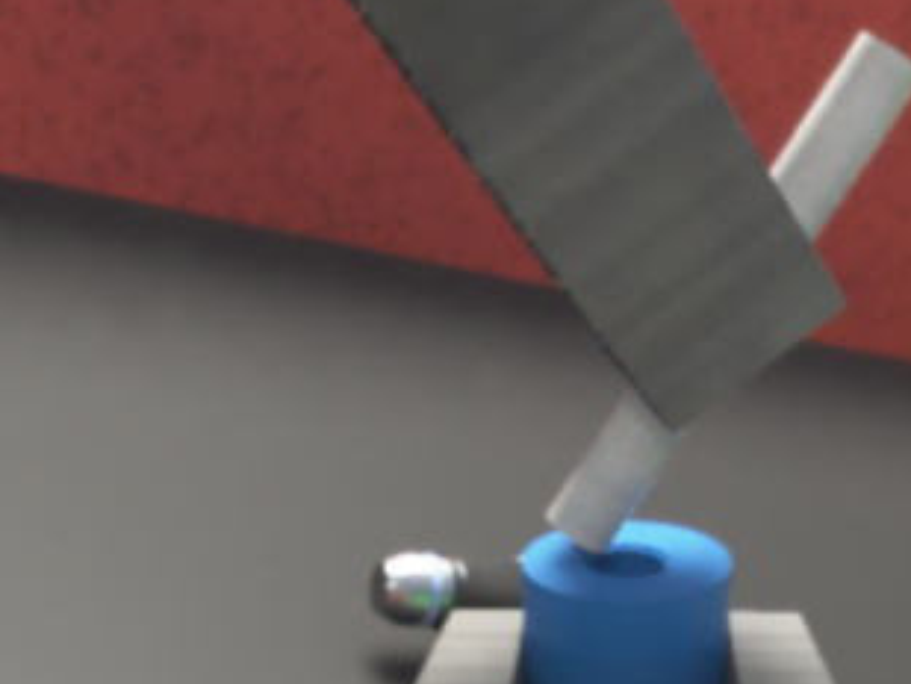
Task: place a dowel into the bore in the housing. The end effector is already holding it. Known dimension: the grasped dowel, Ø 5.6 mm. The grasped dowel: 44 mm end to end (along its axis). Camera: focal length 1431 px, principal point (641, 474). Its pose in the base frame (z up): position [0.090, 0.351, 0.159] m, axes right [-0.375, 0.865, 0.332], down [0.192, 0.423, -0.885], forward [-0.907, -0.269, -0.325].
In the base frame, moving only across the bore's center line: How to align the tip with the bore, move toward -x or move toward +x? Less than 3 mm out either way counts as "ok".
ok
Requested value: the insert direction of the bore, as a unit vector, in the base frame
[-0.11, 0.30, -0.95]
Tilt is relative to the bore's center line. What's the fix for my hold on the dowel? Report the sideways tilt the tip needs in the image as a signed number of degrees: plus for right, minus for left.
32.1°
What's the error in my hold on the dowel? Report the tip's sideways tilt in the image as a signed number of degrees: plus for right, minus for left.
-32.1°
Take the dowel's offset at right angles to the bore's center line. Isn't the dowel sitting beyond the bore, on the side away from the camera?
Yes
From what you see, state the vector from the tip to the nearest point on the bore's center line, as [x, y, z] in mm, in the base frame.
[-0.1, 4.2, 1.3]
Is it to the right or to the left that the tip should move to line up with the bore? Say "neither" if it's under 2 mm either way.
right
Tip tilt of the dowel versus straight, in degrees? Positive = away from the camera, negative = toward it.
-2.7°
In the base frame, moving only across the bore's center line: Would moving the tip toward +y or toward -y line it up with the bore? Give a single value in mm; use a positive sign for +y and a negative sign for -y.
4.2
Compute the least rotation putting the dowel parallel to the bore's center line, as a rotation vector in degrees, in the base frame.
[28, 15, 2]
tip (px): (576, 532)
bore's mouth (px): (627, 559)
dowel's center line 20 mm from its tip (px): (713, 325)
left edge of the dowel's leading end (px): (546, 514)
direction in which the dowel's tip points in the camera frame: [-0.54, 0.81, 0.23]
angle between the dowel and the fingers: 67.1 degrees
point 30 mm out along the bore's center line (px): (630, 179)
